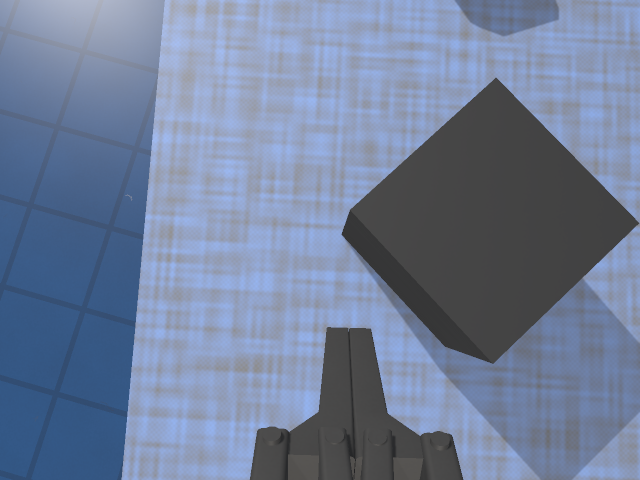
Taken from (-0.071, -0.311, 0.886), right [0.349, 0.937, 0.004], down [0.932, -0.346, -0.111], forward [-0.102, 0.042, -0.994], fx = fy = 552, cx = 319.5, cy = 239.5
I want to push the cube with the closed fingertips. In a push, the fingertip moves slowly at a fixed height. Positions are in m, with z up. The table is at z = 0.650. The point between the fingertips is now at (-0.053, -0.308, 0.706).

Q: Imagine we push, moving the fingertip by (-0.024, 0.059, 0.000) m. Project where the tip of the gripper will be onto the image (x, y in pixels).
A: (487, 218)

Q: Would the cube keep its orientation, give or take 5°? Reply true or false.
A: true

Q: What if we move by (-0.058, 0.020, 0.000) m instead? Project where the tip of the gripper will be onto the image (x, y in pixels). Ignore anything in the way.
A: (342, 164)

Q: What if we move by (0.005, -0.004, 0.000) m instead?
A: (341, 370)

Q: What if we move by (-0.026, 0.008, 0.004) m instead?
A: (342, 266)

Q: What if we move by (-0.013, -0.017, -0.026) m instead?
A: (288, 327)
